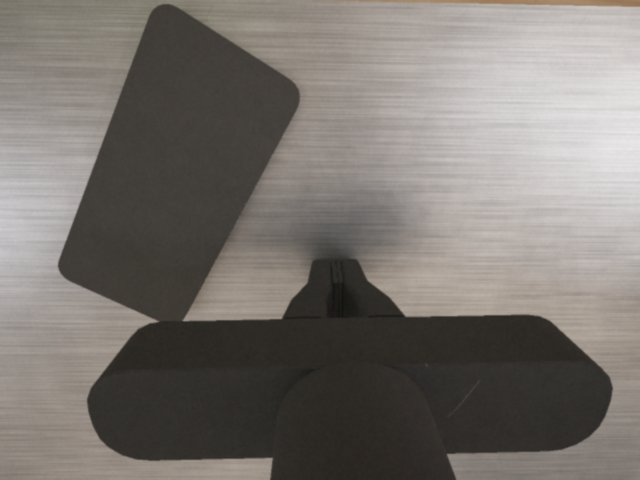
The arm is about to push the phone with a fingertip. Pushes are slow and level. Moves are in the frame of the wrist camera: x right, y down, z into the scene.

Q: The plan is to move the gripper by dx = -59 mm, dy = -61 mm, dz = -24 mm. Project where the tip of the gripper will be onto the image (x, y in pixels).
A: (207, 149)

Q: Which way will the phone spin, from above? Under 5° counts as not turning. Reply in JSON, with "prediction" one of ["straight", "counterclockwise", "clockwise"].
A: {"prediction": "counterclockwise"}
